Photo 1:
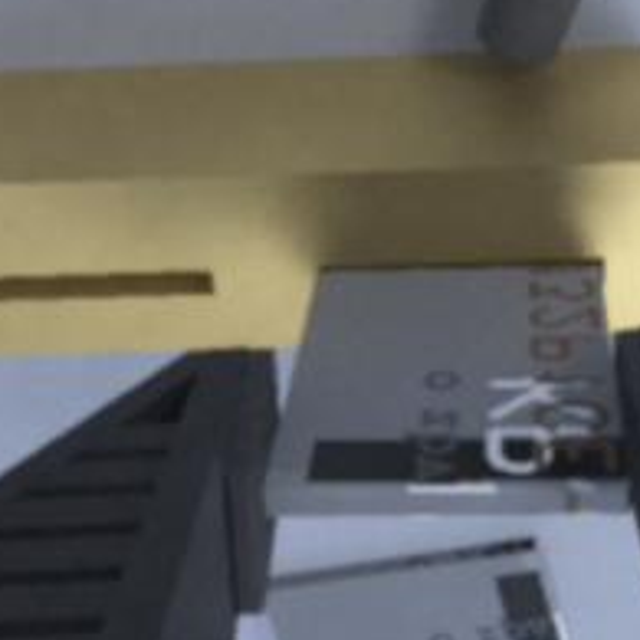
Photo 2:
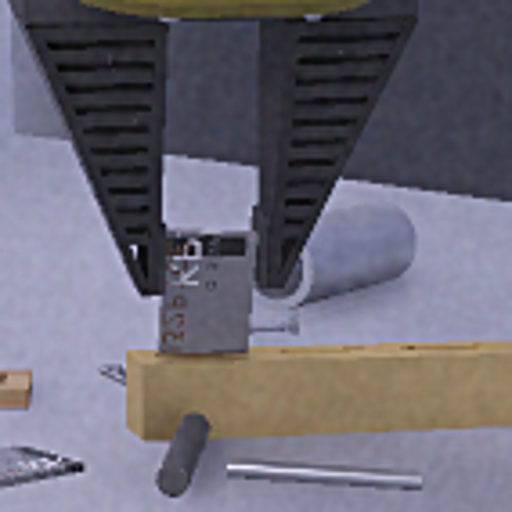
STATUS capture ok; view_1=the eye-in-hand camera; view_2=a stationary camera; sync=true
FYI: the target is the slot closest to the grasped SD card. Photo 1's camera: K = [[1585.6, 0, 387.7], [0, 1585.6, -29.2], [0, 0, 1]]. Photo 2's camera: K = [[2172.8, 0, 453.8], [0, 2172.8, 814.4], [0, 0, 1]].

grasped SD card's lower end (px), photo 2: [202, 351]
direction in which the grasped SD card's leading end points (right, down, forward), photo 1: [0.07, -0.27, 0.96]
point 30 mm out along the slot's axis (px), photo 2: [202, 236]
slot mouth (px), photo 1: [461, 274]
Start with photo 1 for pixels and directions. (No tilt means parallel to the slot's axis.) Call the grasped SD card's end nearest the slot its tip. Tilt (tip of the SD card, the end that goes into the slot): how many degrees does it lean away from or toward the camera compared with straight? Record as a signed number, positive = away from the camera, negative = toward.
9.4°
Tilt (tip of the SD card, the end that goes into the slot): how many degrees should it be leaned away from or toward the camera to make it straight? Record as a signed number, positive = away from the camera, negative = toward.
-9.4°
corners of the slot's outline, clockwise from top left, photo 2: [155, 354], [245, 351], [248, 353], [157, 356]
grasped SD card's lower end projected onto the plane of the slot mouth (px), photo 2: [202, 353]
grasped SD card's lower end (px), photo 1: [458, 279]
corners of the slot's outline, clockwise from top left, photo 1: [316, 266], [605, 257], [606, 283], [319, 291]
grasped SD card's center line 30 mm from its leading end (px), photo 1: [446, 486]
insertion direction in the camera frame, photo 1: [0.04, -0.43, 0.90]
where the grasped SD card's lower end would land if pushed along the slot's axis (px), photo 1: [458, 275]
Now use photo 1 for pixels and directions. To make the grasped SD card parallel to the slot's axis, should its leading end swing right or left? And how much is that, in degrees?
left, 1.5°
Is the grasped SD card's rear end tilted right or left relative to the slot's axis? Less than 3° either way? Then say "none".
none
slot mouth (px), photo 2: [202, 353]
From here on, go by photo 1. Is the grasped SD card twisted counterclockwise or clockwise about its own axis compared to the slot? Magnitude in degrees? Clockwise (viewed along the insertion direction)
0.0°
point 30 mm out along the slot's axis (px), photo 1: [461, 539]
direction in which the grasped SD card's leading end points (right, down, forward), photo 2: [-0.13, 0.85, 0.52]
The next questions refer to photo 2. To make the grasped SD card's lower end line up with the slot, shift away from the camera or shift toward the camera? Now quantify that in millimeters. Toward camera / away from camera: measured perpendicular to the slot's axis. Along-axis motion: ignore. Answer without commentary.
0 mm
